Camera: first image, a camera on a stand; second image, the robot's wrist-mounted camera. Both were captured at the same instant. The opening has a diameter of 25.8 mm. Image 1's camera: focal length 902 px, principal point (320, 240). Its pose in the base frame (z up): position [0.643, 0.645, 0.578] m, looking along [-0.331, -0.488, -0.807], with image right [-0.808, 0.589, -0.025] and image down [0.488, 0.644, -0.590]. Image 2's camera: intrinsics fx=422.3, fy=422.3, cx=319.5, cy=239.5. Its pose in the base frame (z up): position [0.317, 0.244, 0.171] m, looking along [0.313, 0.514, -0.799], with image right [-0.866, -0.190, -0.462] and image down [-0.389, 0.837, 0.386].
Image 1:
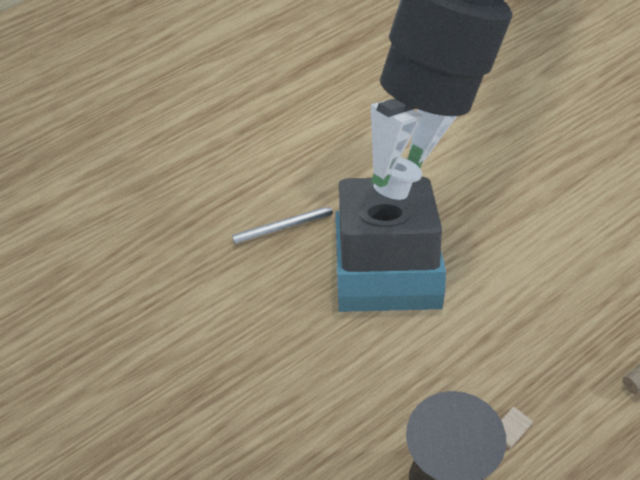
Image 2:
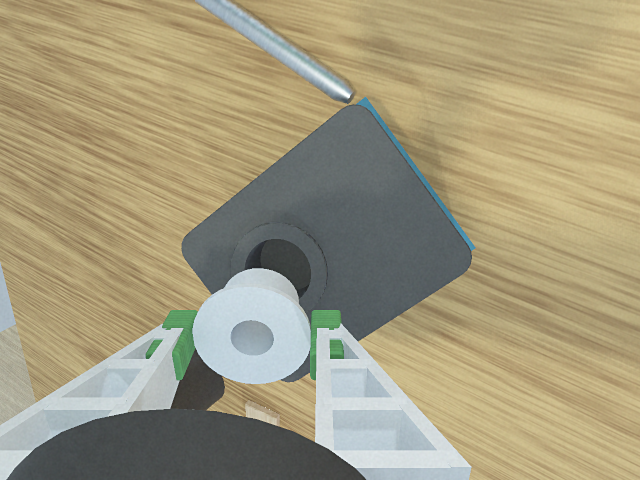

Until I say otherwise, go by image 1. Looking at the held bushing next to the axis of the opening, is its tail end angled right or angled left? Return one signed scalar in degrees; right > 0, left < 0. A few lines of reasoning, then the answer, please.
Leading end at (390, 189)
10 mm back along its center line: (394, 177)
If it were straight, that would be at (390, 177)
The difference has a component of 4.1 px right
At about 1.41 px/mm, that's 4.1 / 1.41 = 2.9 mm
Its tail end leans asin(2.9 / 10) = 17° that way, so its leading end points left
So: 17
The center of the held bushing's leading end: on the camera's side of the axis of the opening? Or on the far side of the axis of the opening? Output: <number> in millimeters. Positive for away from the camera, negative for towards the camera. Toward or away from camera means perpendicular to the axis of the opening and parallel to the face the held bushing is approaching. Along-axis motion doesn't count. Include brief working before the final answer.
Image 1: leading end at (390, 189), opening at (384, 212)
Image 2: leading end at (260, 302), opening at (277, 272)
Let g be the gap along the axis, d the offset away from image 1's camera, and s the offset to the right in image 1
s ≈ 4.0 mm
In image 1 it looks 16.1 mm out along the axis: 0.88 g + 0.48 d = 16.1
In image 2 it looks 10.7 mm out along the axis: 0.36 g - 0.92 d + 0.18 s = 10.7
Solving: g = 20.0 mm, d = -3.0 mm
So: -3.0
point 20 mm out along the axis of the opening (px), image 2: (261, 287)
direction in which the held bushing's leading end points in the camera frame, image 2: [0.00, -0.41, 0.91]
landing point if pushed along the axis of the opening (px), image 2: (276, 285)
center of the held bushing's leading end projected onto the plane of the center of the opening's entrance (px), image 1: (390, 214)
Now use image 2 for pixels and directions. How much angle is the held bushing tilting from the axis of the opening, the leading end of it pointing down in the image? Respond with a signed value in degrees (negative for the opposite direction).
-14
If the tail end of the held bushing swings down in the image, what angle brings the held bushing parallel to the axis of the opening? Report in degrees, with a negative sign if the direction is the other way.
-14
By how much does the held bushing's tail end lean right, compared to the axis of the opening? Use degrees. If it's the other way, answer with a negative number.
9
